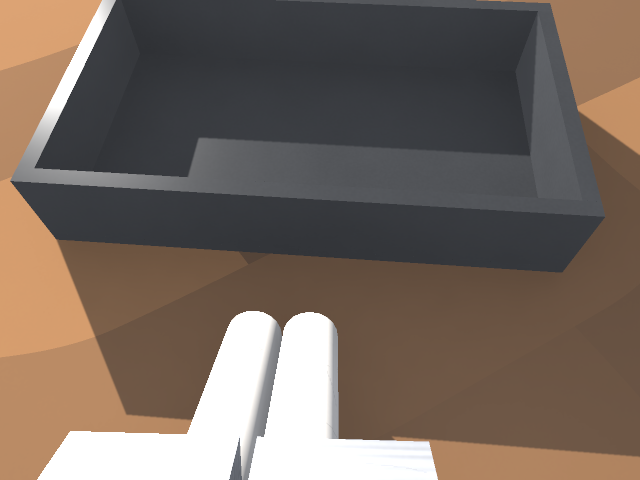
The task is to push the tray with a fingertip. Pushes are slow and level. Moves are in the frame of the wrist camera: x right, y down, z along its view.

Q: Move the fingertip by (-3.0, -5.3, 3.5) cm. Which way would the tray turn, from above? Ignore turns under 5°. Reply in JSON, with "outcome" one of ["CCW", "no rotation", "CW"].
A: {"outcome": "CW"}
